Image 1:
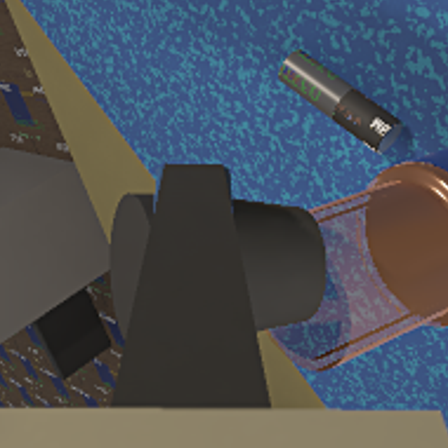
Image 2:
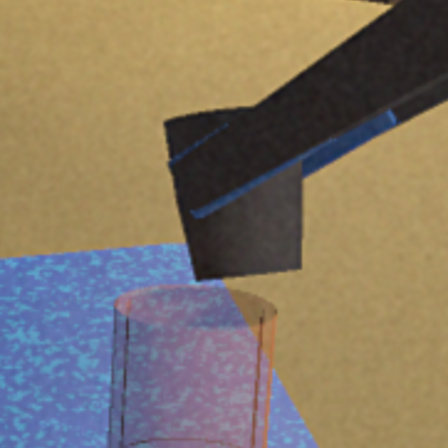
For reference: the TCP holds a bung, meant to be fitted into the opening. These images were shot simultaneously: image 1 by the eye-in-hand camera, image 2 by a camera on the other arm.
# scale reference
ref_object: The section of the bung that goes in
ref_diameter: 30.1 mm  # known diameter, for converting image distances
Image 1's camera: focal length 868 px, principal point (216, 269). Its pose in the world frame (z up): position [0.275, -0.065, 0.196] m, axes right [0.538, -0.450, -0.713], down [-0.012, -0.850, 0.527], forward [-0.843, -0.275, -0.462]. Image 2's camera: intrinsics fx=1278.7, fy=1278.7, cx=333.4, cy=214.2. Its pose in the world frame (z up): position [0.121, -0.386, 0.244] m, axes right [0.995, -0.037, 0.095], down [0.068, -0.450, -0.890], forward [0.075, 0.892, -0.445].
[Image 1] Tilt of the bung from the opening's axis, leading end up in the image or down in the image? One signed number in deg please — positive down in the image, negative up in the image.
17
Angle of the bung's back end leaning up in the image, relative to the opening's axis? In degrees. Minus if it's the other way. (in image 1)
17
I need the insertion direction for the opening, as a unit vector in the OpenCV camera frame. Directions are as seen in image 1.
[0.80, -0.30, 0.52]
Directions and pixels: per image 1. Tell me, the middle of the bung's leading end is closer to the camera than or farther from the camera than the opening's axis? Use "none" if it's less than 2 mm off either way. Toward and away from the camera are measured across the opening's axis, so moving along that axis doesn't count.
Closer
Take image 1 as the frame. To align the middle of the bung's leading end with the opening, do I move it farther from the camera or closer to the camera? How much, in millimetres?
Farther, 13 mm
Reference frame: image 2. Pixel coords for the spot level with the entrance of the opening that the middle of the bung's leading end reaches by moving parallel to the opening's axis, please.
(247, 297)
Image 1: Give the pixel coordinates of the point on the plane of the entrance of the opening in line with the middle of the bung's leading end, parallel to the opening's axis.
(316, 257)
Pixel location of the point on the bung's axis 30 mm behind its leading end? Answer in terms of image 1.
(168, 270)
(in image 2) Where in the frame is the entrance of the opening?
(196, 306)
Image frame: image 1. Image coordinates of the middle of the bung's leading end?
(298, 264)
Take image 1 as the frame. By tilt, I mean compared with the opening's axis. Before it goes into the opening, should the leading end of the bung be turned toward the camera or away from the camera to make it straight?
away
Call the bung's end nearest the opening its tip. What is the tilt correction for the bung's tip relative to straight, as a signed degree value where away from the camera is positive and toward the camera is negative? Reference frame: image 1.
+7°
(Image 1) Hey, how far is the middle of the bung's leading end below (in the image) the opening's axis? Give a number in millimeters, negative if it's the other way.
-7
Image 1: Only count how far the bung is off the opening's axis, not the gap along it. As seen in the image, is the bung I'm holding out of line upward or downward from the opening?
upward
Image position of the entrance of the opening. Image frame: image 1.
(295, 297)
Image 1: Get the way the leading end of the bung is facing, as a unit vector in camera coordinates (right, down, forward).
[0.92, -0.05, 0.38]
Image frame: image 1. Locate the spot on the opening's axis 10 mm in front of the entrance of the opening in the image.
(262, 311)
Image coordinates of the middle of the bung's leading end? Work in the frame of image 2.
(248, 275)
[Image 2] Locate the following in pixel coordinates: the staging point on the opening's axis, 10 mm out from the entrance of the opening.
(198, 263)
